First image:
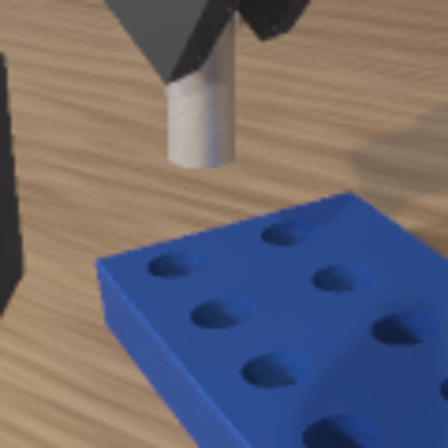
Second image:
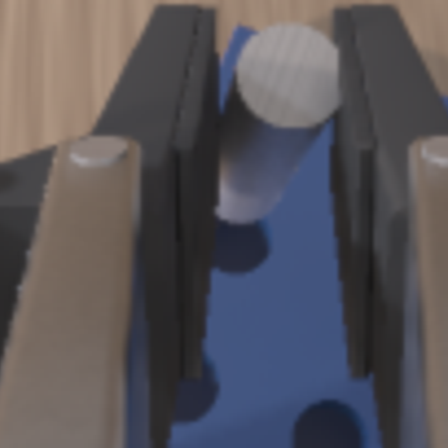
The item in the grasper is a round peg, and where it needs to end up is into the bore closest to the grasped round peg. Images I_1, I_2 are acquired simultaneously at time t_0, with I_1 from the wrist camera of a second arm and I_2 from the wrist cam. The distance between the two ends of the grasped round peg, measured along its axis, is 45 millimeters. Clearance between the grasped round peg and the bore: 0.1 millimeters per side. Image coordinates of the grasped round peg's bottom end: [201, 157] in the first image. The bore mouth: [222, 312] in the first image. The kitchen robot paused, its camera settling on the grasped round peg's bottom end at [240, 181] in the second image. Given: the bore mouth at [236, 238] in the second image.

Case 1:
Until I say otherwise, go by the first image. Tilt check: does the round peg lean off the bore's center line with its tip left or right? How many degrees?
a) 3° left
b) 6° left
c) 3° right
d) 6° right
b

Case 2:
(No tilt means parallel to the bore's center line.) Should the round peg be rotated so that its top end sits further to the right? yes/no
no

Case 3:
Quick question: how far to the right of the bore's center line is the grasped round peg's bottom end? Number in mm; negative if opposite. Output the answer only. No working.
0

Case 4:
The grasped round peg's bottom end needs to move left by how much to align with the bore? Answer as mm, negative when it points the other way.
0
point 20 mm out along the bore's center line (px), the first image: [209, 213]
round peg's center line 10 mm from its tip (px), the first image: [201, 102]
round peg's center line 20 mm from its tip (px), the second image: [259, 141]
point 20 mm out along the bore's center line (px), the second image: [239, 203]
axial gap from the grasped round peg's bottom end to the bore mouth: 31 mm
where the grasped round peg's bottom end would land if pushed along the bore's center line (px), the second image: [236, 238]
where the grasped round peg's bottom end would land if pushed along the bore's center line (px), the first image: [223, 313]
